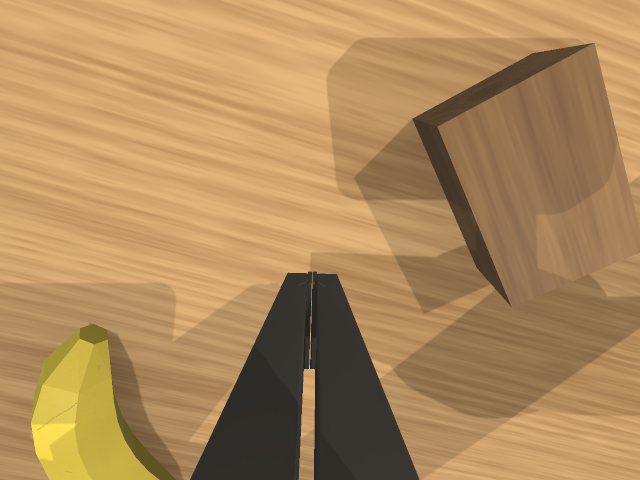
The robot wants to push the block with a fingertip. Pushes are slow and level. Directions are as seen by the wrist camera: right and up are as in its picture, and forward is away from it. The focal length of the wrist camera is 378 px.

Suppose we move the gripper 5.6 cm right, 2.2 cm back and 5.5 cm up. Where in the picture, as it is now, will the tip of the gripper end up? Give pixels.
[532, 77]

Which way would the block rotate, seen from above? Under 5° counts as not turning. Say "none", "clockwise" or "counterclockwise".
clockwise

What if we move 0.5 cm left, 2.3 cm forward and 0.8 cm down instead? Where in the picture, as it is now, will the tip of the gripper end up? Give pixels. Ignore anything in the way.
[298, 299]

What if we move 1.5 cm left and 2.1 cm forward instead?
[272, 277]
